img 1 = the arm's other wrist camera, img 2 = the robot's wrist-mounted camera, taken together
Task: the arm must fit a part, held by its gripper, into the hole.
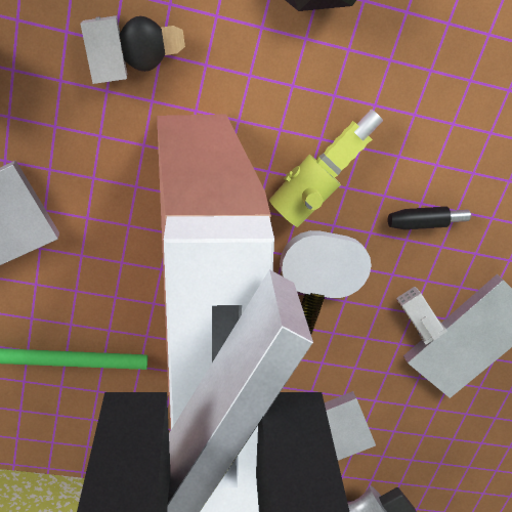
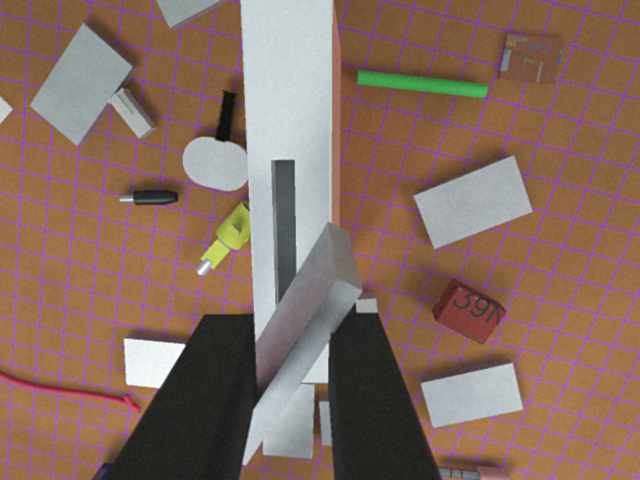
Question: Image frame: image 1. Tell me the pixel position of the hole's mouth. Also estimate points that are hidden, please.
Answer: (225, 404)
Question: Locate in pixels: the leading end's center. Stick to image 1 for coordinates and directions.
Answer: (219, 376)
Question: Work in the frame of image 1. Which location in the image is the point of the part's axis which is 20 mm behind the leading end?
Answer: (218, 415)
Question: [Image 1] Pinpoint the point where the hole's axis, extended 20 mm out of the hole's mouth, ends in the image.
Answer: (227, 452)
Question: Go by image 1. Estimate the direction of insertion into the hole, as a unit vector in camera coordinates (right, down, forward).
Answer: [-0.01, -0.49, 0.87]
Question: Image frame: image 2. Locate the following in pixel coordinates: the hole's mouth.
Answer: (285, 254)
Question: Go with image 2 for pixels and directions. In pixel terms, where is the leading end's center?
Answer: (290, 303)
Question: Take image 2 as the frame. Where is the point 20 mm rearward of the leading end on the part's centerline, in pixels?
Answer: (288, 340)
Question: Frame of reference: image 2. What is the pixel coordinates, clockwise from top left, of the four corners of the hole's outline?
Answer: (270, 159), (294, 159), (297, 338), (276, 339)
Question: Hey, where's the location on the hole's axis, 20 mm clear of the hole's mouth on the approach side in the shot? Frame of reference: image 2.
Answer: (280, 273)
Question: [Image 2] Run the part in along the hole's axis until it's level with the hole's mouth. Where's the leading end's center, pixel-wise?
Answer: (291, 295)
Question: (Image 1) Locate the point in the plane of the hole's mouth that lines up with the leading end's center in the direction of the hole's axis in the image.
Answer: (218, 359)
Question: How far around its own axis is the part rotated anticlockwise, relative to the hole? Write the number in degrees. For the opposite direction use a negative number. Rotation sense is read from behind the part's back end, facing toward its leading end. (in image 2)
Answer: -29
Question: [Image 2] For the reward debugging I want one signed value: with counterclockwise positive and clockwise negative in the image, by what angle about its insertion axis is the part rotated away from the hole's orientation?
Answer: -29°
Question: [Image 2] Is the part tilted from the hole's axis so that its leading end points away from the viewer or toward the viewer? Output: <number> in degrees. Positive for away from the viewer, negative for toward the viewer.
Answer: -8
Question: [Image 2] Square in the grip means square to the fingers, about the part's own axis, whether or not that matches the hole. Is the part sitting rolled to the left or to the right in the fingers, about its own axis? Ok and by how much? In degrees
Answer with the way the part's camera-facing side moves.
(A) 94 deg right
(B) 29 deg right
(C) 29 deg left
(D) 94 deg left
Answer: B
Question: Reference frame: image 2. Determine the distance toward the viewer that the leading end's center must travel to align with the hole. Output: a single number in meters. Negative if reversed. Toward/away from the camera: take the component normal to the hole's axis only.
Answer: 0.0141
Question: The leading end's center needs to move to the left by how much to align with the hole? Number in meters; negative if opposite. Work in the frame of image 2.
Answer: 0.0047
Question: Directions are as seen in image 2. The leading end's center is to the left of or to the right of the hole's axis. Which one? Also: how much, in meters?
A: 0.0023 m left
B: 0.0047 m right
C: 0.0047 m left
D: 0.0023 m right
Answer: B
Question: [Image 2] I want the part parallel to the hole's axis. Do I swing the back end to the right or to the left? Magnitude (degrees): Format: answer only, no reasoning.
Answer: 3 deg left
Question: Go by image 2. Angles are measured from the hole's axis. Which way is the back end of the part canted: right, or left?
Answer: It's canted right.
